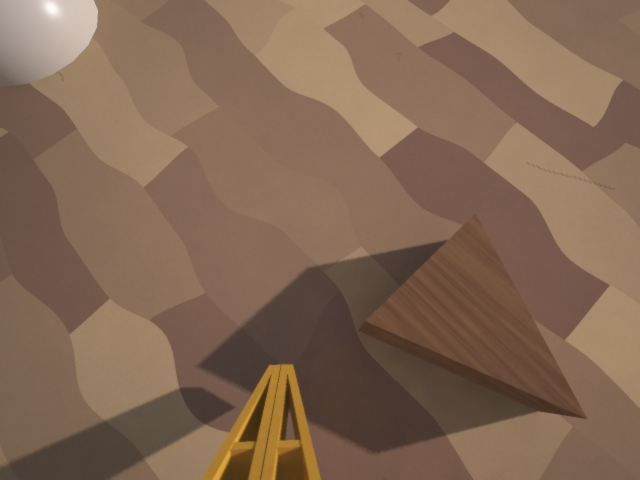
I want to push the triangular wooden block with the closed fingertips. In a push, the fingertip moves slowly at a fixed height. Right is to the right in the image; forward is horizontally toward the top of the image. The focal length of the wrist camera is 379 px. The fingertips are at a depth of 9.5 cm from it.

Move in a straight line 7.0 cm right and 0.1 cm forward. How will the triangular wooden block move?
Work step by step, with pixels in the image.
The push goes from (281, 379) to (562, 377).
In the image, it goes mostly right.
The center of mass is at (458, 317).
The push's line passes below the center of mass.
Pushing right, below the center of mass, turns it counterclockwise.
Answer: It slides, and turns counterclockwise by about 20° (seen from above).
